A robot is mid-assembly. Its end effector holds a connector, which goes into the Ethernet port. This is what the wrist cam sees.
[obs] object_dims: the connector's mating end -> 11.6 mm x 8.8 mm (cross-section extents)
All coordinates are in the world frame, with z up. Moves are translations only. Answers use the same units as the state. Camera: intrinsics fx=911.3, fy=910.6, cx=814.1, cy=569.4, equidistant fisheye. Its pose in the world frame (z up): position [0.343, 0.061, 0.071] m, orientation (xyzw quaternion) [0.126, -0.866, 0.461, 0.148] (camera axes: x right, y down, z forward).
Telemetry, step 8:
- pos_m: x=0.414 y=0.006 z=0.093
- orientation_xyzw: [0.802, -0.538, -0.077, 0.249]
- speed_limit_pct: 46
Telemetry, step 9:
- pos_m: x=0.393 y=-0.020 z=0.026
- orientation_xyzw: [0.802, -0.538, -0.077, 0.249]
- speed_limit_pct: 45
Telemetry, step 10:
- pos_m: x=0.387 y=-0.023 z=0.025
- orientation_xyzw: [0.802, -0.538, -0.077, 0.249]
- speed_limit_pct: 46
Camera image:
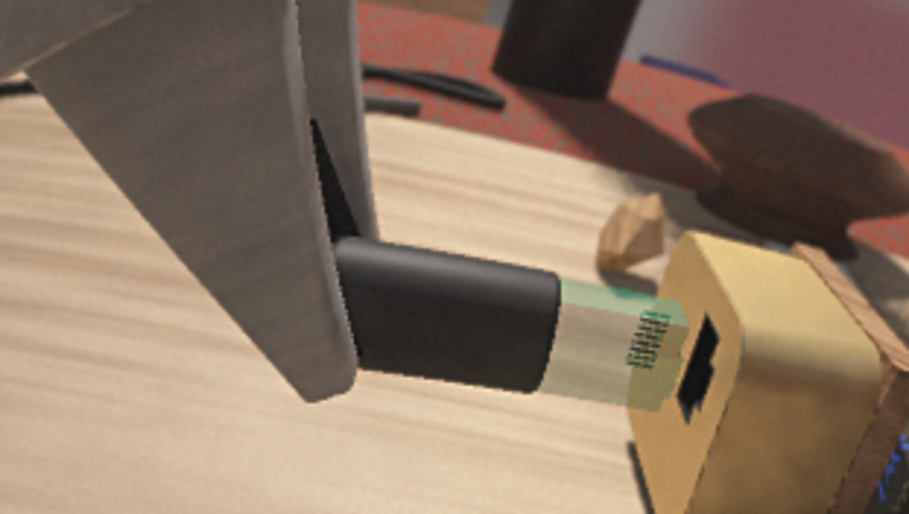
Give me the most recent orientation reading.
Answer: [0.802, -0.538, -0.077, 0.249]
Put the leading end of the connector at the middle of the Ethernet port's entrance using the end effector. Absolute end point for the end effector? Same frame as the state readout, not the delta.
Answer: x=0.384 y=-0.031 z=0.022
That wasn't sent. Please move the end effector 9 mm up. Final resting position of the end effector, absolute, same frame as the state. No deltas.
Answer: x=0.387 y=-0.023 z=0.034
